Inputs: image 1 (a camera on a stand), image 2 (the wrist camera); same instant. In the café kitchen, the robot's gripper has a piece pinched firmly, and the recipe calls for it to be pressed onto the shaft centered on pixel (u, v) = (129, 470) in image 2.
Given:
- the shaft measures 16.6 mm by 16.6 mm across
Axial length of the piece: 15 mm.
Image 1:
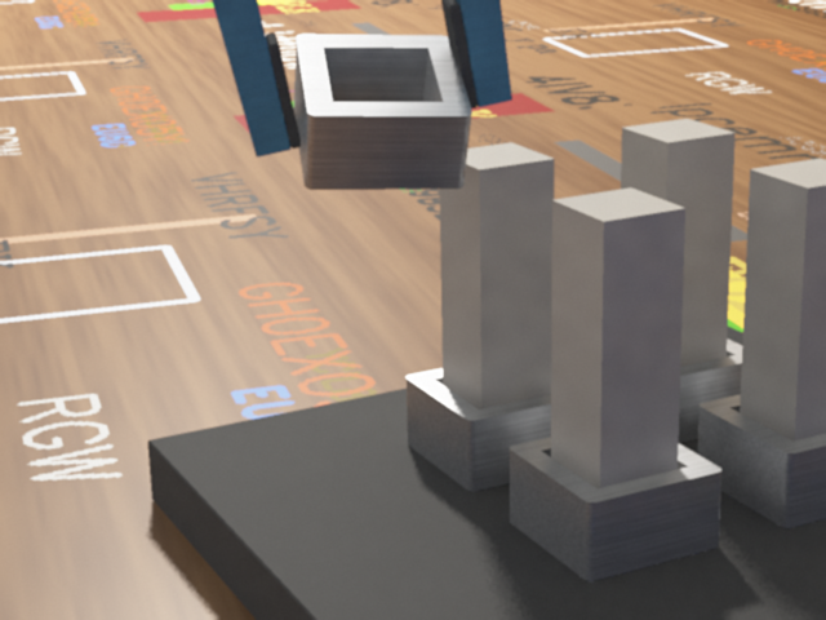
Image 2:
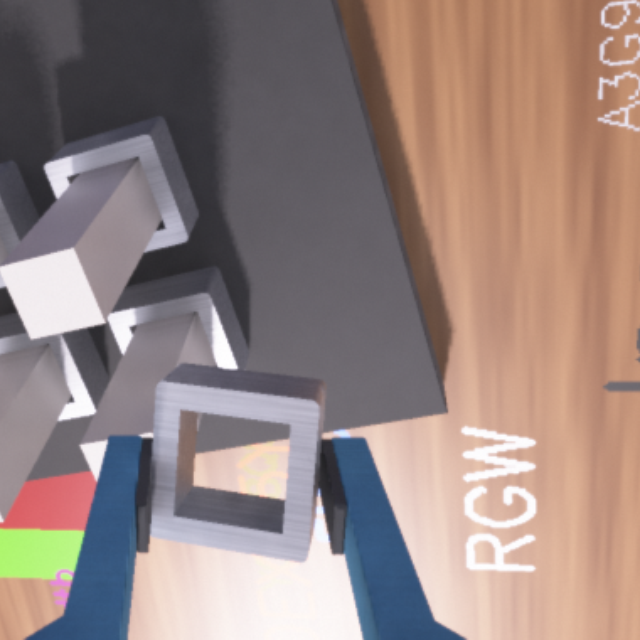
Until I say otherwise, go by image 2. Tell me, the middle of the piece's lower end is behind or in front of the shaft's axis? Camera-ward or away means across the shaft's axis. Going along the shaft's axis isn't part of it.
In front

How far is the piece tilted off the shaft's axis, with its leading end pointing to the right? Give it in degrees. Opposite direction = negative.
8

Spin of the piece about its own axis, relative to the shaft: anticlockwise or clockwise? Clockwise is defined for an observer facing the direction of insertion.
Clockwise

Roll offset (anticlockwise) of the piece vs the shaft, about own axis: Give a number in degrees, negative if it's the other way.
-19

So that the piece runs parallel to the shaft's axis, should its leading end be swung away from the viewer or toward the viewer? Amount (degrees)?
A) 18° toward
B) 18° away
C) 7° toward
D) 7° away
A
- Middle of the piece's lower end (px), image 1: (376, 147)
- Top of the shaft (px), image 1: (496, 155)
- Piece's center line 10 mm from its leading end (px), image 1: (379, 100)
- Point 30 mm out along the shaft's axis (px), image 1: (495, 1)
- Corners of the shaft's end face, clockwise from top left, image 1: (438, 152), (511, 142), (554, 158), (479, 169)
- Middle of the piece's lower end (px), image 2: (245, 443)
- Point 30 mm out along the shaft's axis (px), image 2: (88, 579)
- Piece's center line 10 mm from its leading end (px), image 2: (236, 461)
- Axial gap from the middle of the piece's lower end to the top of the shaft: 6.6 mm
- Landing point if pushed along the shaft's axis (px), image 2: (249, 423)
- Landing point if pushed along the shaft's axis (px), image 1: (377, 181)

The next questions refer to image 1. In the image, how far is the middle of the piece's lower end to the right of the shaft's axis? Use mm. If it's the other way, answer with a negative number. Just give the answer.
-22.7
